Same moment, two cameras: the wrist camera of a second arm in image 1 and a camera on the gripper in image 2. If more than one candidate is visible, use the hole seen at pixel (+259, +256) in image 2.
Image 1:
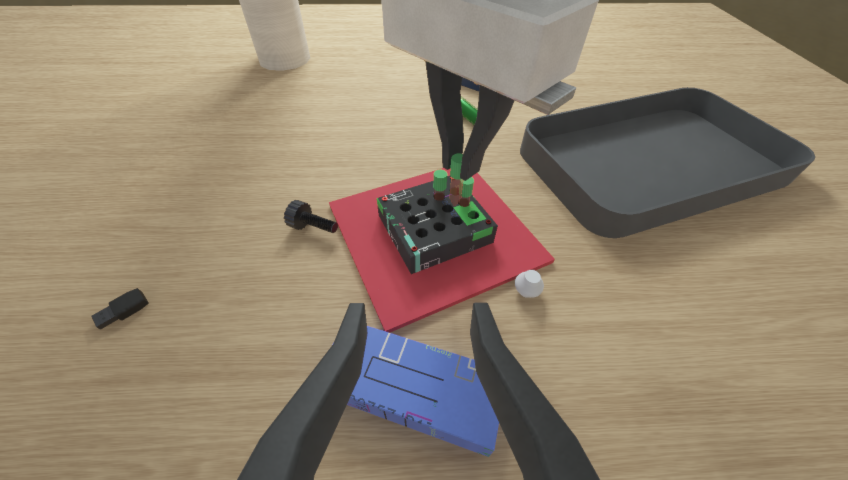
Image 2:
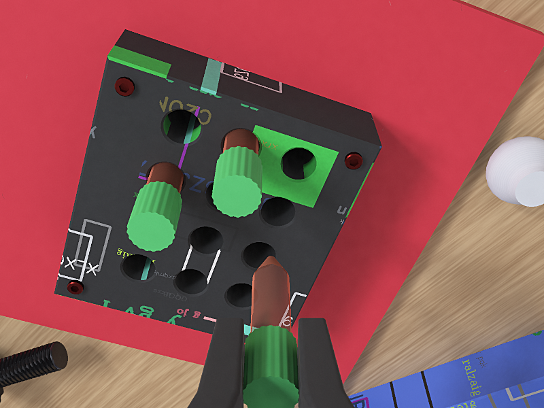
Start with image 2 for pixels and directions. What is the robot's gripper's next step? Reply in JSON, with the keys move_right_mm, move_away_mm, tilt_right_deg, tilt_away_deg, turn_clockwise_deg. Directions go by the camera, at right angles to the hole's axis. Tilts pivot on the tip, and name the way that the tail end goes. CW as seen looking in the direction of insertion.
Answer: {"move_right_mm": -3.0, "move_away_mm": 11.8, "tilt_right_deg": 0, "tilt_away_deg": 0, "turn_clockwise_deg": 0}
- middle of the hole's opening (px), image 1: (439, 226)
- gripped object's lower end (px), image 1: (454, 205)
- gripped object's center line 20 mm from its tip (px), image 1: (456, 184)
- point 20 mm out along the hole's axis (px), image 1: (440, 207)
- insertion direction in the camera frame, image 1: [-0.01, 0.65, 0.76]
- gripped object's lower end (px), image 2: (270, 259)
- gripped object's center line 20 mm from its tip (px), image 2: (270, 315)
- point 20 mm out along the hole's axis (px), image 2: (258, 304)
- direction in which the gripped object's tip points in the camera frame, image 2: [-0.01, -0.53, 0.85]
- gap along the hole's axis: 17 mm
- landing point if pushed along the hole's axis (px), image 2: (270, 221)
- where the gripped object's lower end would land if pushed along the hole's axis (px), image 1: (452, 220)
